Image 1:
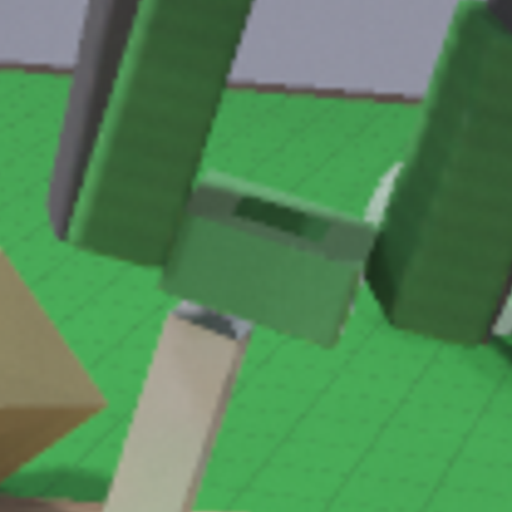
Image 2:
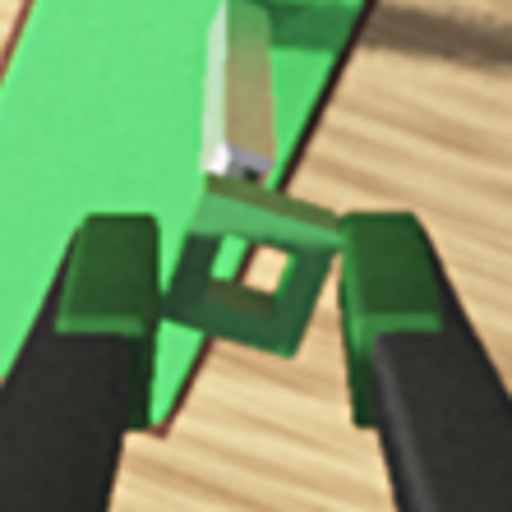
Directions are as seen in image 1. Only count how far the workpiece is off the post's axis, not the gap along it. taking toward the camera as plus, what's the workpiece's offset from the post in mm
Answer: +6 mm
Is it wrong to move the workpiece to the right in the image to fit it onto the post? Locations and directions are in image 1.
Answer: Yes
